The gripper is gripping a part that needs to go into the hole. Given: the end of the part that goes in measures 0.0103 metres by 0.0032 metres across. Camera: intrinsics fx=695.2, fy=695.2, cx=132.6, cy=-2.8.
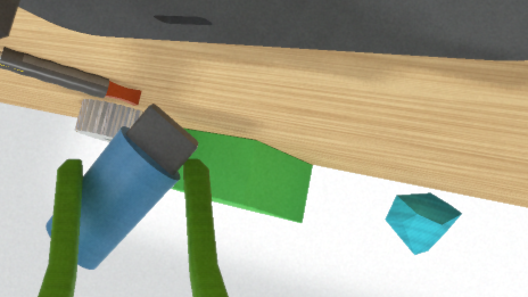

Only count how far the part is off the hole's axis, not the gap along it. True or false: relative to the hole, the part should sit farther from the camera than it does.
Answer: True
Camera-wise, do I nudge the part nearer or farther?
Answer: farther
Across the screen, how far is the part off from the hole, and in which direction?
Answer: 3 mm to the right
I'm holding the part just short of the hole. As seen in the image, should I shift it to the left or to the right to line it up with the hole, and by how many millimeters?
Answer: To the left, 3 mm
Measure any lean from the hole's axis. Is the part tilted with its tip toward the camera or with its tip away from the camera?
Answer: It's tilted 24° with its tip toward the camera.
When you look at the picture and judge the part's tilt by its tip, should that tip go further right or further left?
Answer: The tip should go further left.
